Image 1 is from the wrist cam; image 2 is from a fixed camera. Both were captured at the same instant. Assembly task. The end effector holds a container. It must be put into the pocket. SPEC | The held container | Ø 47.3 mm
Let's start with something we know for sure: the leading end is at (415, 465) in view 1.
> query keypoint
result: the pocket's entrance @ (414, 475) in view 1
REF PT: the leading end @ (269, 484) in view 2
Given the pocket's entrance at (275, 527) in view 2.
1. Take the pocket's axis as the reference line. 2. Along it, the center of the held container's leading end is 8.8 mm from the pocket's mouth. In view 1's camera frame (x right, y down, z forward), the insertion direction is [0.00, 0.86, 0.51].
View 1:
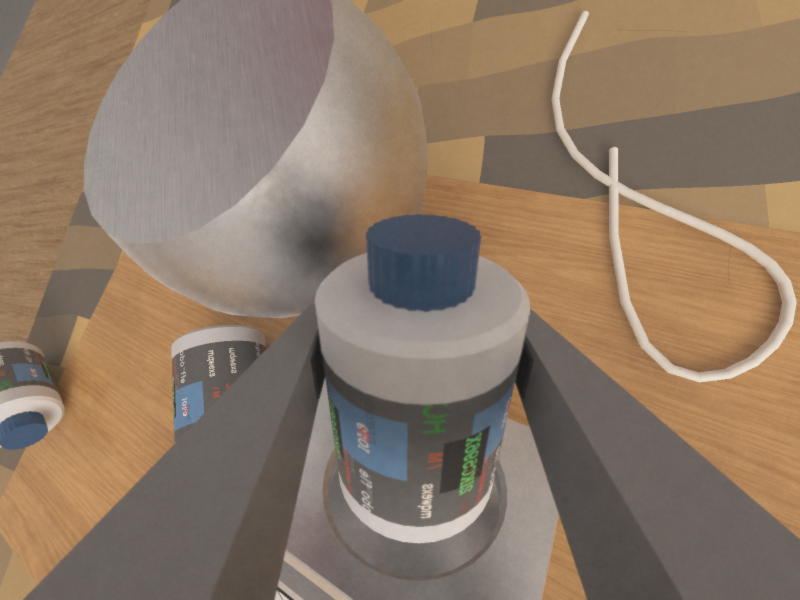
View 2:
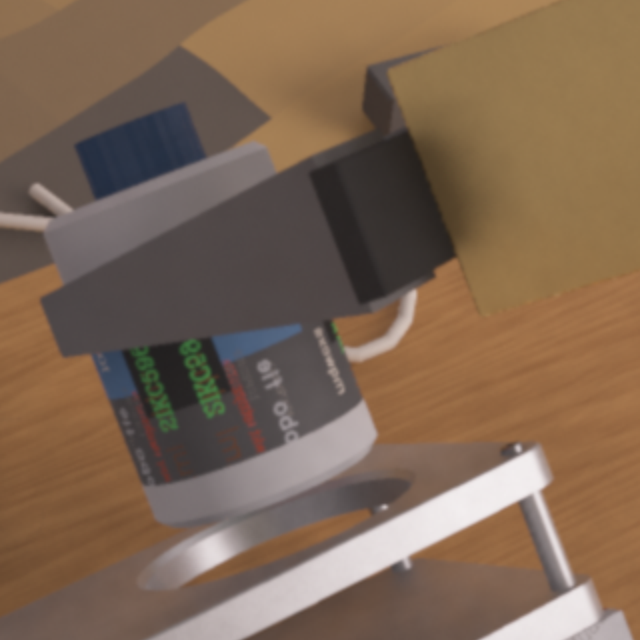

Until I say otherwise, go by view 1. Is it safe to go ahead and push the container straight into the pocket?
Yes. It's lined up and straight, so push it straight in.

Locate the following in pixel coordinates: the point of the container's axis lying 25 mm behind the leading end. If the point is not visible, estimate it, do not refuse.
(417, 409)

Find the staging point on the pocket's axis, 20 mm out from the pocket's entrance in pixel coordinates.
(415, 434)

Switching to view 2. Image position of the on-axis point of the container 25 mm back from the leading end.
(224, 367)

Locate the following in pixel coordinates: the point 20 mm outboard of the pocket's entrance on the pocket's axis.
(240, 434)

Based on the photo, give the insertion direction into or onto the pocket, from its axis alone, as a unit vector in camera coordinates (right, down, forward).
[0.36, 0.93, 0.07]

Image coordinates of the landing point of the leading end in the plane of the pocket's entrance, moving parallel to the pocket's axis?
(285, 524)

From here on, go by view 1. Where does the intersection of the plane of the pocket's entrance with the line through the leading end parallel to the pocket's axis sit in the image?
(414, 482)

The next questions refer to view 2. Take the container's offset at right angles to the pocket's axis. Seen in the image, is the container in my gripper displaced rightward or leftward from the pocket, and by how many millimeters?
Rightward, 2 mm

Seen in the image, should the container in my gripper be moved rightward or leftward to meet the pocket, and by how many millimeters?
Leftward, 2 mm

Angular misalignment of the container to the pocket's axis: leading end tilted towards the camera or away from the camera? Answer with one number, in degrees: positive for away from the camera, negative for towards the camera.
0.0
